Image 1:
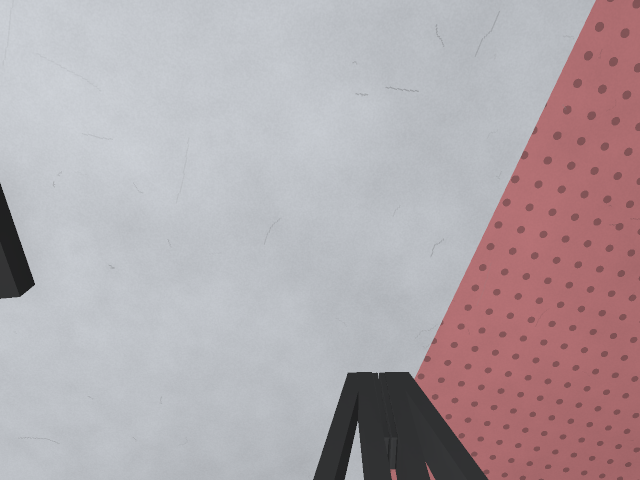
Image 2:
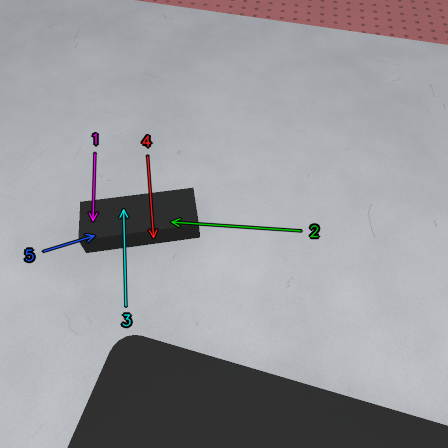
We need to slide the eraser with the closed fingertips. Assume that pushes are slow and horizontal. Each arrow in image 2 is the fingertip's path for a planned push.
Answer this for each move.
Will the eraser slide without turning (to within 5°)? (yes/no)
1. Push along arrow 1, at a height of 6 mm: no
